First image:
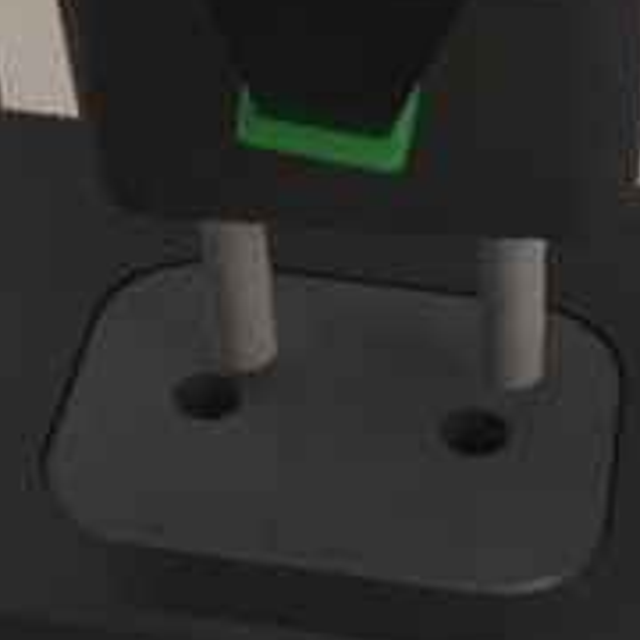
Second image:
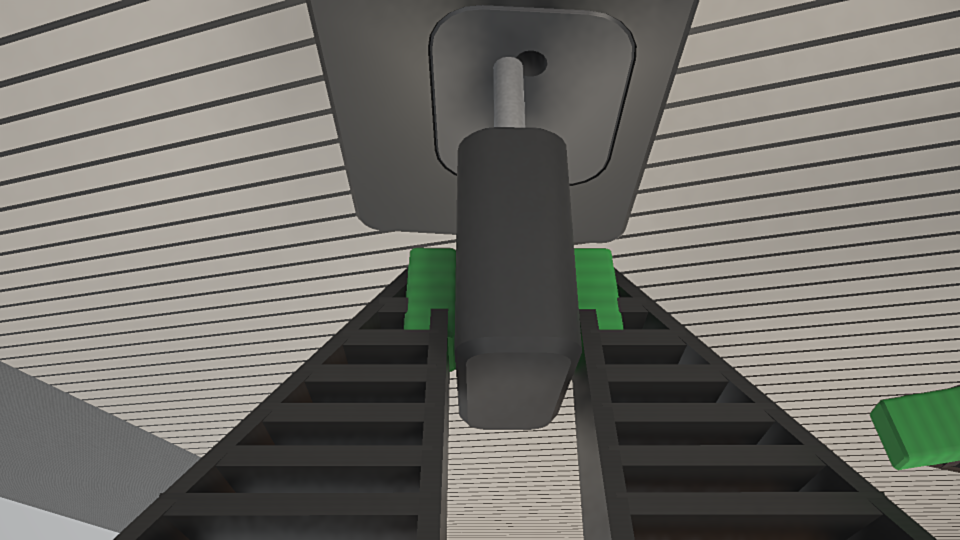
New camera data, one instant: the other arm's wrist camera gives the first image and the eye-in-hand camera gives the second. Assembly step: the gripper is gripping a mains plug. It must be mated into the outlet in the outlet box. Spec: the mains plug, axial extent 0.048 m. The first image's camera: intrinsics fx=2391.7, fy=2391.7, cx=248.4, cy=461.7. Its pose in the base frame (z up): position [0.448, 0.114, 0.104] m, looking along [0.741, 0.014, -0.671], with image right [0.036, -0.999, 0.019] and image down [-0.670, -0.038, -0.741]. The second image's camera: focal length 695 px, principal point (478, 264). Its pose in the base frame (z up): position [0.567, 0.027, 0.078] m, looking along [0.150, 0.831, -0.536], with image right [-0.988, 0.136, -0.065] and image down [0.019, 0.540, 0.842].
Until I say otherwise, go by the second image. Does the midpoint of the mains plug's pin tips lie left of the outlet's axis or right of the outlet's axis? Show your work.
Tip at (505, 107), outlet at (526, 108)
Gap along the axis ≈ 2.1 mm
Pushed straight in, it lands at (505, 98)
Its miss has a component of 21.0 px left
Scale that way ≈ 6.1 px/mm
Offset = 21.0 / 6.1 = 3.4 mm
Answer: left
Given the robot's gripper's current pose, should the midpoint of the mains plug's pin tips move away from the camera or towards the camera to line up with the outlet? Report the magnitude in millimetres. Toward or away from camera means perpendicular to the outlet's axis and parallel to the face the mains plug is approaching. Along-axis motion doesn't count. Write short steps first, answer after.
The second image: tip at (505, 107), outlet at (526, 108)
The first image: tip at (376, 364), outlet at (339, 413)
Let g be the gap along the axis, d the offset away from the second image's camera, and s the offset to the right in the second image
s ≈ -3.4 mm
In the second image it looks -0.1 mm out along the axis: 0.7 g + 0.71 d + 0.01 s = -0.1
In the first image it looks 2.4 mm across the axis (right is positive): -1.0 d - 0.1 s = 2.4
Solving: g = 2.0 mm, d = -2.1 mm
Answer: away, 2.1 mm
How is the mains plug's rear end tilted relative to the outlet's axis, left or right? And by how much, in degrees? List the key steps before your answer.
Tip at (505, 107)
30 mm back along its center line: (509, 273)
If it were straight, that would be at (495, 264)
The difference has a component of 14.4 px right
At about 7.17 px/mm, that's 14.4 / 7.17 = 2.0 mm
Its rear end leans asin(2.0 / 30) = 4° that way, so its tip points left
Answer: right, 4°
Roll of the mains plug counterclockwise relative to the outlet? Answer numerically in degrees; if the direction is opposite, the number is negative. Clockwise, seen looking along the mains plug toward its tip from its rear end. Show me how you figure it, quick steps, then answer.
Across its tip, its midline runs from (492, 107) to (518, 107)
Matched to the outlet, that would run from (492, 107) to (518, 107)
So it's rolled about 0°
Answer: 0
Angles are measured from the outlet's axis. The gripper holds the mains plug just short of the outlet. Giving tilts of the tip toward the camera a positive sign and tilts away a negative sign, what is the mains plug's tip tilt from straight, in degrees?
+5°
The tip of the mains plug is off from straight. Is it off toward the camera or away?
toward
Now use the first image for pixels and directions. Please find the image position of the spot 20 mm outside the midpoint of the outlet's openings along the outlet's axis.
(353, 181)
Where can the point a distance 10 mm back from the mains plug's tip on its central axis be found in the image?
(371, 256)
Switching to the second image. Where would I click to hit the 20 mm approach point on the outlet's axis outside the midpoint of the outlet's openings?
(522, 205)
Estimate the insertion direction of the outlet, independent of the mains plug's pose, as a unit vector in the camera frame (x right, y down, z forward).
[0.07, -0.84, 0.54]
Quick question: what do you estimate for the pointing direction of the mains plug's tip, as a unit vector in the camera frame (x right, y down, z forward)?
[0.00, -0.88, 0.47]
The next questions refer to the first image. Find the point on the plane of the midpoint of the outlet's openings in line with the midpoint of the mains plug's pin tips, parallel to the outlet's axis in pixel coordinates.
(375, 386)
